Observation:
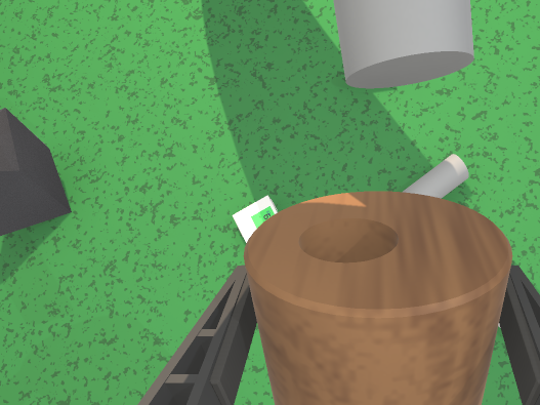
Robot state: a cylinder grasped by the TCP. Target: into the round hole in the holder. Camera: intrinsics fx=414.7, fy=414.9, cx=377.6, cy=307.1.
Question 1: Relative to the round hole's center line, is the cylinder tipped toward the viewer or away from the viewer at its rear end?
Away

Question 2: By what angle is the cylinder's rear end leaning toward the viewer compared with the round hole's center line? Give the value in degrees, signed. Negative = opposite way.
-18

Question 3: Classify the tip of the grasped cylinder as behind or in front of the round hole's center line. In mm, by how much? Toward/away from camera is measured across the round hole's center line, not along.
3 mm in front

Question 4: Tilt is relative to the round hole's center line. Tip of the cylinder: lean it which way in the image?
Left

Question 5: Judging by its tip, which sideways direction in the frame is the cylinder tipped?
Right
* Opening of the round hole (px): (348, 238)
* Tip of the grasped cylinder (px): (408, 72)
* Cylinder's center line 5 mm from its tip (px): (405, 37)
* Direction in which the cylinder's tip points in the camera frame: [0.15, 0.94, 0.30]
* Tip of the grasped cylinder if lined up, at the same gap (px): (341, 70)
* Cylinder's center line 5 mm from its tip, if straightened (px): (410, 36)
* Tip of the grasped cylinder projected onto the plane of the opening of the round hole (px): (402, 244)
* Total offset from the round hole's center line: 12 mm
